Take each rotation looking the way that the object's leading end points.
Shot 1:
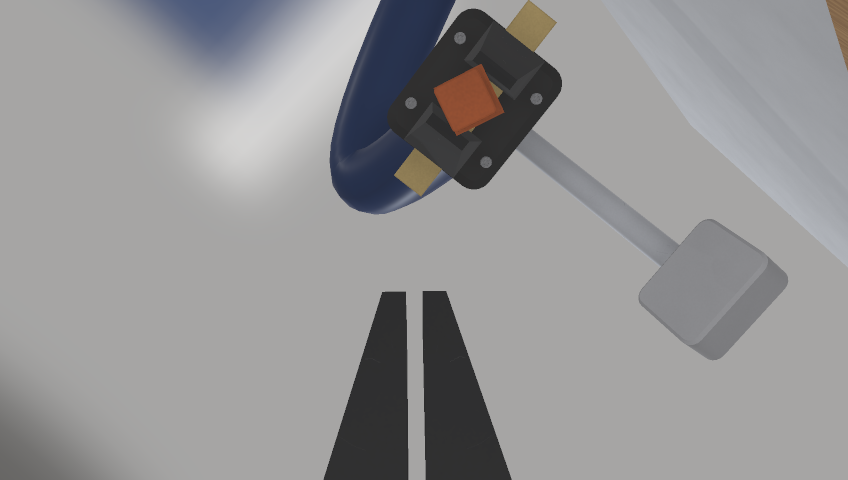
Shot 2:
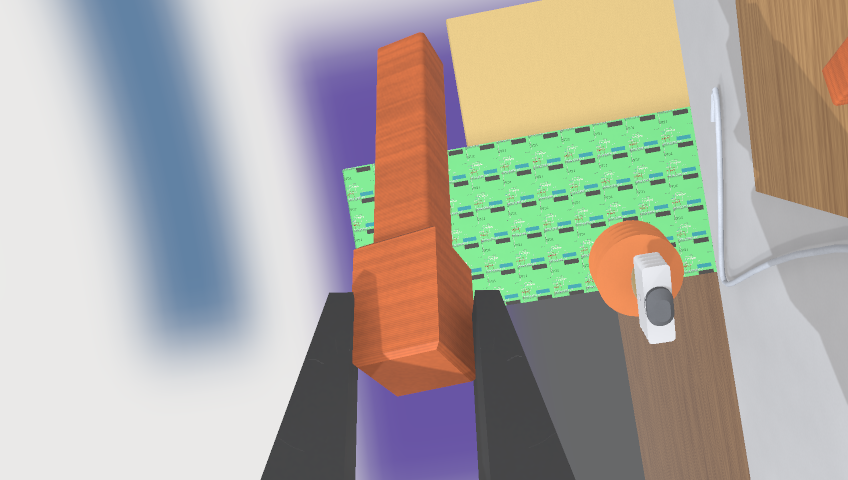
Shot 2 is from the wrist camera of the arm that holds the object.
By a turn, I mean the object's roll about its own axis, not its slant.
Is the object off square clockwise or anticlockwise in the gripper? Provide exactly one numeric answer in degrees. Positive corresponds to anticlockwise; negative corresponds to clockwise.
26
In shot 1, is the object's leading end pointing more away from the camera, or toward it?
Toward
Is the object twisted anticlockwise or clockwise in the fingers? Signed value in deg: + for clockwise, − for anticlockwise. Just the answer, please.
-26
